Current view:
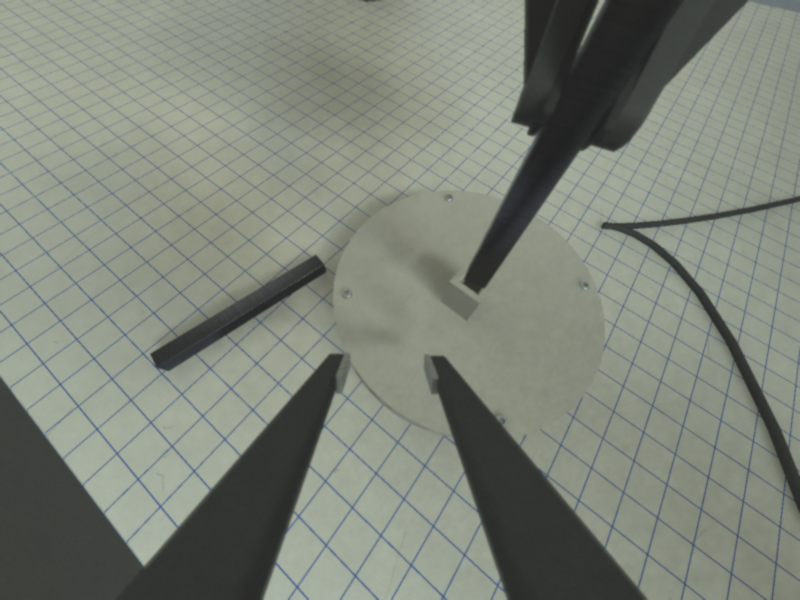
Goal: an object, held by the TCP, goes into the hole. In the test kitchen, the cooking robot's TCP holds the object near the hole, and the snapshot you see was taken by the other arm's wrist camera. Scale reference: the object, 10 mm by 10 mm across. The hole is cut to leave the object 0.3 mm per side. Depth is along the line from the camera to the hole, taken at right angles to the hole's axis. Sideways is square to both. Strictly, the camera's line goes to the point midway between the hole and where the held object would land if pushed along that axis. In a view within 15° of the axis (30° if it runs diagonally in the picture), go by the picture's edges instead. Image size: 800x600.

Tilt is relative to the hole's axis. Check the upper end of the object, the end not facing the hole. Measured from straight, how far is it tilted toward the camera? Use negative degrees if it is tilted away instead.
-2°
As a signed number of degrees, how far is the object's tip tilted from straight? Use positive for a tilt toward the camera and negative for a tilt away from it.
+2°
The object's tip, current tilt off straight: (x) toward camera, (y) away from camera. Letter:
x
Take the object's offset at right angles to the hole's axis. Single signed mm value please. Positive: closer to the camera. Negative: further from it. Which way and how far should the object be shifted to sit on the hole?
-7.4
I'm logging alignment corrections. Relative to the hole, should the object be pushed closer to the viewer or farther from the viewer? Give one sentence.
It should be pushed farther from the viewer.
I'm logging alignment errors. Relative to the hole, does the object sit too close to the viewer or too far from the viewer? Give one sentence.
It sits too close to the viewer.
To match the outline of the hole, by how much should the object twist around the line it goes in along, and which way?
Clockwise, 16°.
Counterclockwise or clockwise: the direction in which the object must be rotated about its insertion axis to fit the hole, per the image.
clockwise
